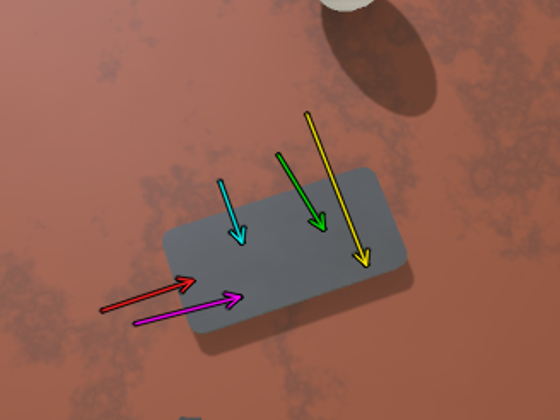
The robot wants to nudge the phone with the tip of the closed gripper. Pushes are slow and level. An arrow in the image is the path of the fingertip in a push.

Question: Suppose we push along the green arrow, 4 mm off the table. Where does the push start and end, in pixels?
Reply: From (278, 154) to (323, 229)

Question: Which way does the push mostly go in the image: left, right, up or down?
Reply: down

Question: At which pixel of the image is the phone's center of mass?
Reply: (283, 249)

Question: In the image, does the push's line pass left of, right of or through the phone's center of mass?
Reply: Right of it

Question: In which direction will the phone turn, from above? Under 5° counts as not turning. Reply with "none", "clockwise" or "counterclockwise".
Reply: clockwise
